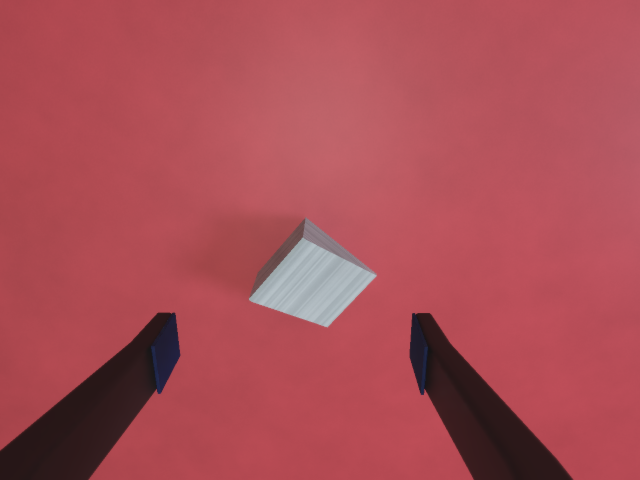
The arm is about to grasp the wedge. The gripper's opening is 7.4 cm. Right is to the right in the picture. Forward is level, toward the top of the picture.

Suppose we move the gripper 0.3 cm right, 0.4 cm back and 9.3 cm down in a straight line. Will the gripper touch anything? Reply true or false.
false
